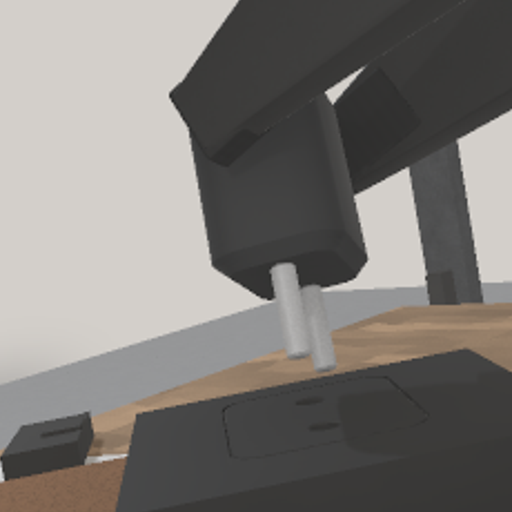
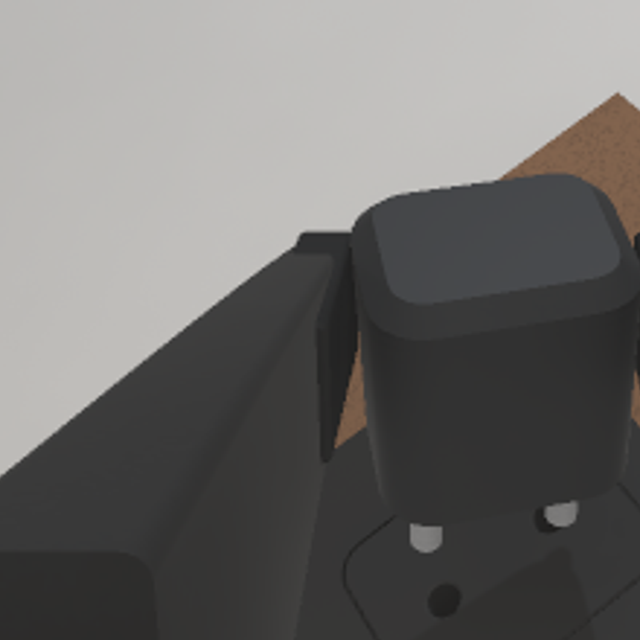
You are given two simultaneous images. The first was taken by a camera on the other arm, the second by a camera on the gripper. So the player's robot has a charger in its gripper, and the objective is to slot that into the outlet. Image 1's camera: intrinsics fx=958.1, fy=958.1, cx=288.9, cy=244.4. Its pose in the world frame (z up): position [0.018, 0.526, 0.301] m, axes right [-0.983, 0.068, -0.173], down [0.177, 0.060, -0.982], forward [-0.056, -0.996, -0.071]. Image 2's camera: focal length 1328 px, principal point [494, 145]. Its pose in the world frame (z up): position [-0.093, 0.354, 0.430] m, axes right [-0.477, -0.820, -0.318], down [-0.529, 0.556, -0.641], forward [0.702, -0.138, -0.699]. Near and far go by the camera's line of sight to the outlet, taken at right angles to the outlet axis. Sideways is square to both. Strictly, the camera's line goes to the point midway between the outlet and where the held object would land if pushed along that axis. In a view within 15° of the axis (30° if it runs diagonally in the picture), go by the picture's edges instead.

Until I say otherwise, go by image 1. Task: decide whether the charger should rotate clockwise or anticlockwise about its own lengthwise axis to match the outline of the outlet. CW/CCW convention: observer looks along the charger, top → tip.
Anticlockwise
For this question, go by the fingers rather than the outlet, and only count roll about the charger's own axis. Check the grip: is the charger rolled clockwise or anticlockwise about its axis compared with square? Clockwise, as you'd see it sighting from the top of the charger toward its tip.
Anticlockwise
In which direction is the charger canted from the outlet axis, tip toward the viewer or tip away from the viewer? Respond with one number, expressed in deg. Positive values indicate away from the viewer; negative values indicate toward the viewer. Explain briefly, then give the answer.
If it were straight, the charger would be seen about 79° from end-on
It's seen about 100° from end-on
Its top leans 100 - 79 = 21° away from the viewer, so its tip points toward the viewer
So: -21
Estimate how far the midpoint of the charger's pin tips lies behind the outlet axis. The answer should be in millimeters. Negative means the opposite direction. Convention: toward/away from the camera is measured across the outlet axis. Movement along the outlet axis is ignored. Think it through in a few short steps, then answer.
Image 1: tip at [313, 364], outlet at [317, 412]
Image 2: tip at [494, 528], outlet at [496, 557]
Let g be the gap along the axis, d the offset away from image 1's camera, and s the offset to the right in image 1
s ≈ 0.9 mm
In image 1 it looks 8.4 mm out along the axis: 0.97 g + 0.24 d = 8.4
In image 2 it looks 2.1 mm across the axis (right is positive): 0.99 d - 0.12 s = 2.1
Solving: g = 8.1 mm, d = 2.2 mm
So: 2.2
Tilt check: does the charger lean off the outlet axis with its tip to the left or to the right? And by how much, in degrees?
Right, 1°
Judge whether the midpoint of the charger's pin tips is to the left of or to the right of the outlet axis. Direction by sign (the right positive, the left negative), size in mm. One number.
0.9
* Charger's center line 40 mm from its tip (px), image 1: [272, 159]
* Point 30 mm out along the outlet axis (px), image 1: [287, 245]
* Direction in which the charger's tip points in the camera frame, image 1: [0.19, 0.94, -0.29]
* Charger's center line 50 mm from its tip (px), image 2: [494, 258]
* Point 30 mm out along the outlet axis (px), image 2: [421, 457]
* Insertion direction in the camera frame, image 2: [0.32, 0.64, 0.70]
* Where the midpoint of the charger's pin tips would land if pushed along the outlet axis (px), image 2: [512, 553]
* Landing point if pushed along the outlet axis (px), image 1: [321, 408]
